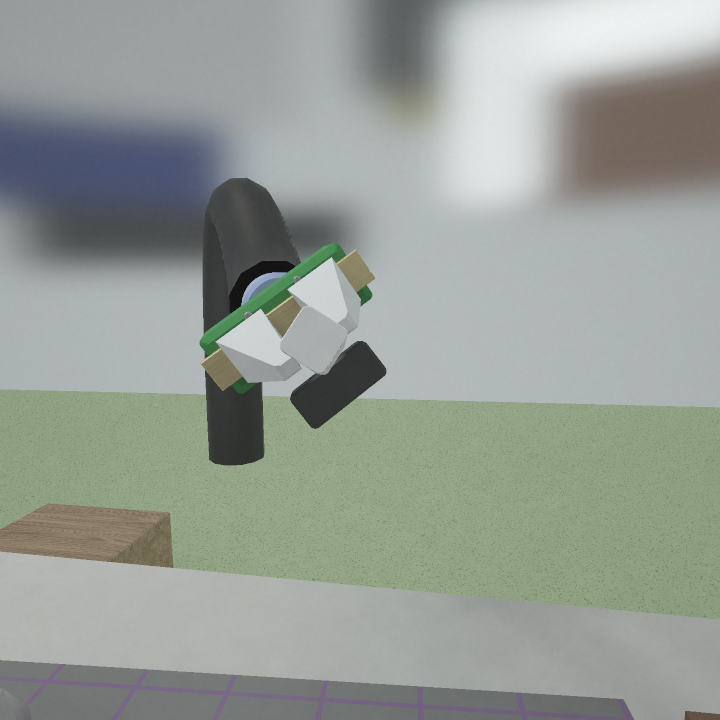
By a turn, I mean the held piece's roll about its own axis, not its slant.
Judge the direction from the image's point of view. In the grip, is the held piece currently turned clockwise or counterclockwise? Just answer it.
counterclockwise
